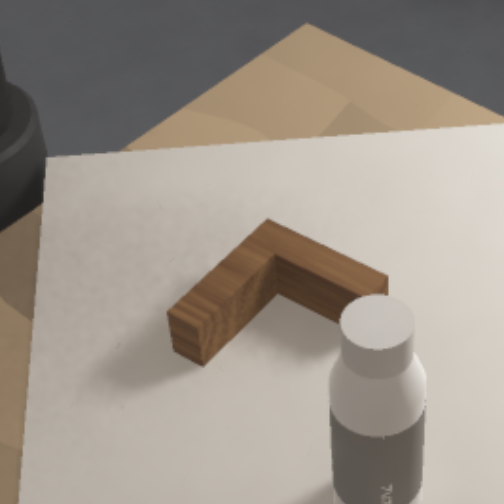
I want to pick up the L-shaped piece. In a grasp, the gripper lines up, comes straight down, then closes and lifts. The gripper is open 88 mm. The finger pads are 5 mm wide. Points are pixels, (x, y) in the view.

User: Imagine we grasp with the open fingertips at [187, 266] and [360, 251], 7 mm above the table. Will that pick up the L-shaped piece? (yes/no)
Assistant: no
